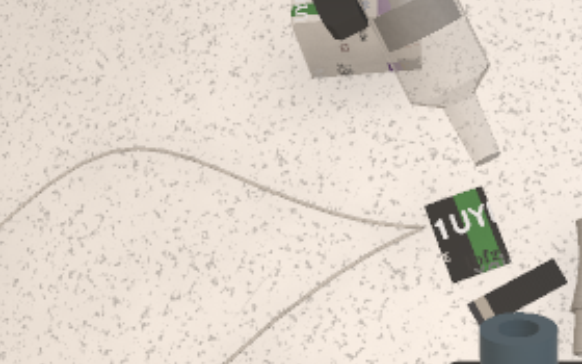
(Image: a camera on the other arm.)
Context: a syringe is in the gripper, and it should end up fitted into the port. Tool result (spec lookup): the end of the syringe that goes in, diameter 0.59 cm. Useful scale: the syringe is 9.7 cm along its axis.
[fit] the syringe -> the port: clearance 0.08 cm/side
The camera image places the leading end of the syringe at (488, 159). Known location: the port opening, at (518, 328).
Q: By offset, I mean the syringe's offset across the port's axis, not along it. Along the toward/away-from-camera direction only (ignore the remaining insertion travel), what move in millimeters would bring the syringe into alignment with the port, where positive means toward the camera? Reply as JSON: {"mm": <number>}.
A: {"mm": 3.5}
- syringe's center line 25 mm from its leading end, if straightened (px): (486, 9)
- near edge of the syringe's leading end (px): (487, 162)
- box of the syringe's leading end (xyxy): [475, 152, 500, 165]
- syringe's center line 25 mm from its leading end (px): (420, 24)
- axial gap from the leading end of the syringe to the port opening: 29.4 mm
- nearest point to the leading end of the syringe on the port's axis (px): (516, 163)
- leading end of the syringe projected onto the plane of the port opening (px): (491, 320)
